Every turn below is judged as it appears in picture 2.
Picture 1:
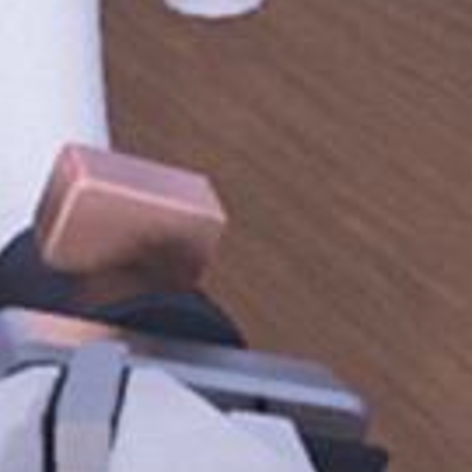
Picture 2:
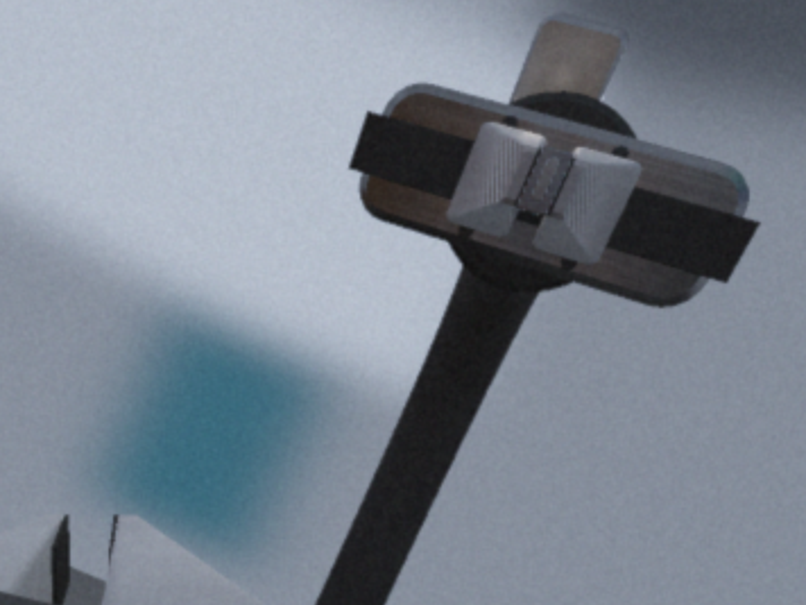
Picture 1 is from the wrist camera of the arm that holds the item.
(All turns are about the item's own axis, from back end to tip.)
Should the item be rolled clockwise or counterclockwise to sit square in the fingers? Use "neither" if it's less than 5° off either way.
neither
